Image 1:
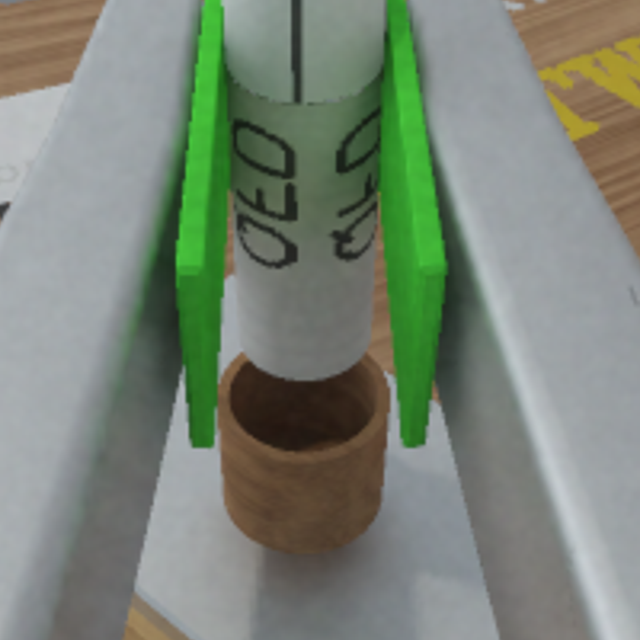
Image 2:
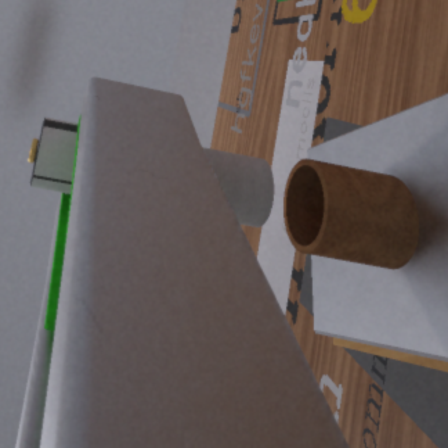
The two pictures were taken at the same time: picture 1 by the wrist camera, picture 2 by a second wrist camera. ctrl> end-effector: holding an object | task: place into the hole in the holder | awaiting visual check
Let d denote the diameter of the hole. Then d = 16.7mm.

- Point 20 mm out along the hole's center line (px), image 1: (304, 275)
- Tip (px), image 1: (304, 333)
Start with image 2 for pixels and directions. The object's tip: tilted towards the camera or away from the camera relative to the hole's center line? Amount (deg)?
0 deg
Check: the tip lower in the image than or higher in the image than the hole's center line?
Higher
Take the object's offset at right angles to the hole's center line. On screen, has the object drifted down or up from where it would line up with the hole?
Up
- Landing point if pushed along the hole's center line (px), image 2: (302, 200)
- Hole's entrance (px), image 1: (303, 395)
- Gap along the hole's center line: 9.6 mm
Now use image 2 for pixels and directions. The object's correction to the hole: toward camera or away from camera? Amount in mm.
Toward camera, 0.9 mm.
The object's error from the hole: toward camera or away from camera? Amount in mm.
Away from camera, 0.9 mm.
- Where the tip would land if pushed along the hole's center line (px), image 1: (304, 387)
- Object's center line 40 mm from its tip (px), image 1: (304, 36)
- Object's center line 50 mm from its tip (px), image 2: (36, 151)
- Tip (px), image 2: (260, 192)
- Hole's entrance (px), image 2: (303, 204)
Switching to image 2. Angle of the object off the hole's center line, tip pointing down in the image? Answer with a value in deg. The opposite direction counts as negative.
0
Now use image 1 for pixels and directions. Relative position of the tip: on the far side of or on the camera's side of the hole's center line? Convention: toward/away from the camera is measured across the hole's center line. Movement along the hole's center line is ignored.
Far side
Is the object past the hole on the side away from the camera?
Yes
